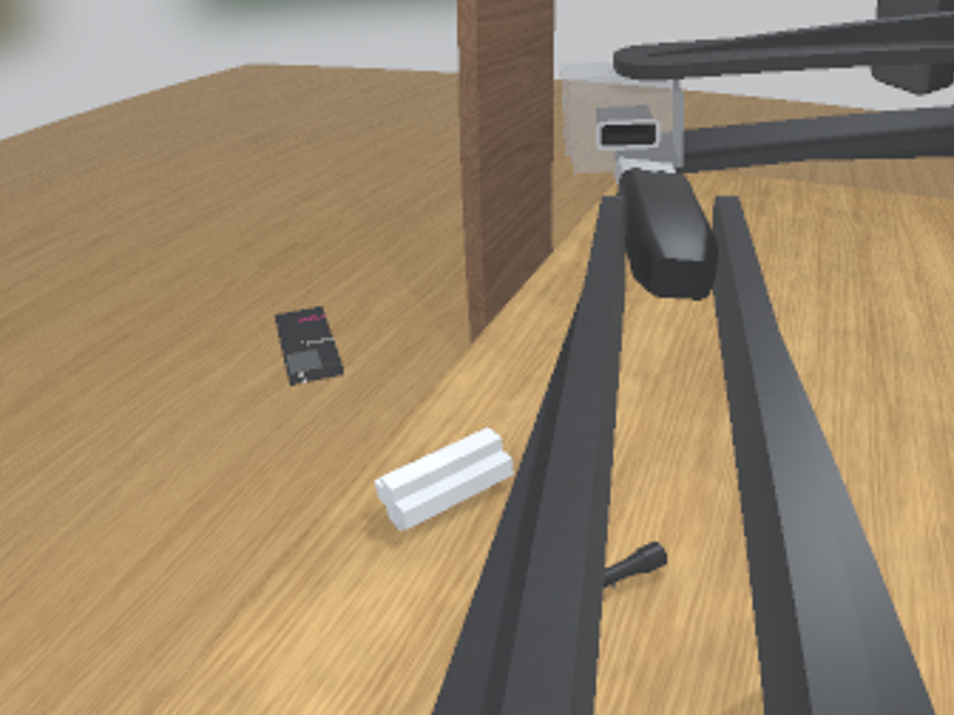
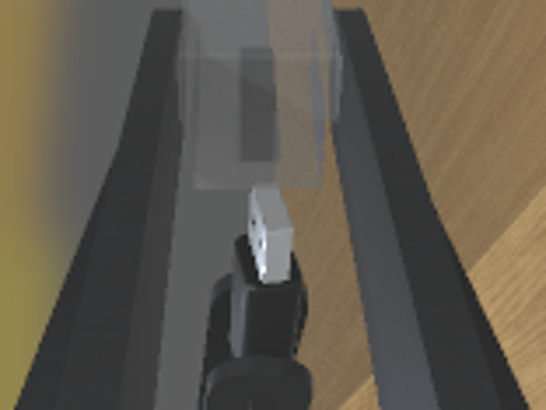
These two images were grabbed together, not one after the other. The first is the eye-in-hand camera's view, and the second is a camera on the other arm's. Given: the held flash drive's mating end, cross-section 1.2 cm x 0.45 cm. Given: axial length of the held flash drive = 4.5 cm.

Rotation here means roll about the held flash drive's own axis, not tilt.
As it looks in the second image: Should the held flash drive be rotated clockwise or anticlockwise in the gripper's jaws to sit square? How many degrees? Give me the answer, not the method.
clockwise, 11°

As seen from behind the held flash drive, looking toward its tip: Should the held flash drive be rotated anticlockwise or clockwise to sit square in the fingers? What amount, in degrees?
anticlockwise, 11°

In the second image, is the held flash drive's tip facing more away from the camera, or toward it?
toward

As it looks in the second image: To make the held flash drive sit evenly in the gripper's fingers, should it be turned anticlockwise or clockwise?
clockwise

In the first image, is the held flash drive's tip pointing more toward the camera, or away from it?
away
